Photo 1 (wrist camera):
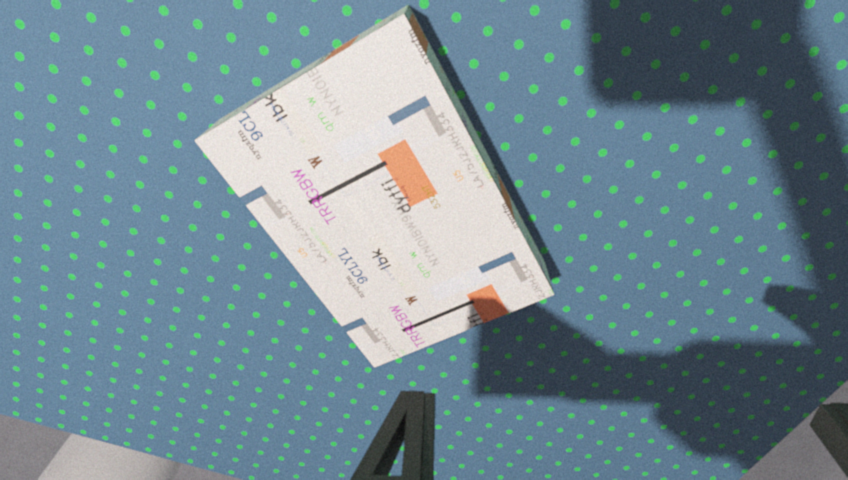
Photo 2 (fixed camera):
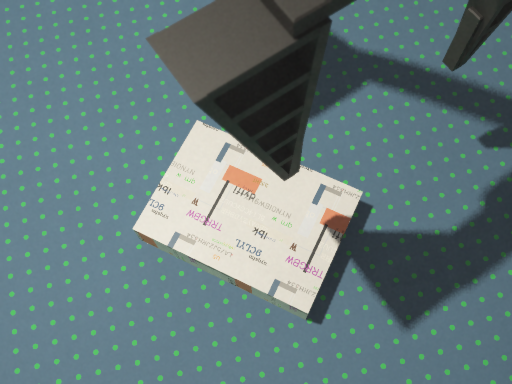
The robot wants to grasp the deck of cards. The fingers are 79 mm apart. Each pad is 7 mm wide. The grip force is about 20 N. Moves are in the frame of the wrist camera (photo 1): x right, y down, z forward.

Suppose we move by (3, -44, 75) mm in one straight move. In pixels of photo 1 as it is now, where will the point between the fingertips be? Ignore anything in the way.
(552, 216)

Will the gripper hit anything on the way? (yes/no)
yes

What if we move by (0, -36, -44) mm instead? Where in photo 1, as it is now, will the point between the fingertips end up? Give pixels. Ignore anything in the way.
(746, 234)

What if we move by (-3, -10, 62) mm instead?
(542, 319)
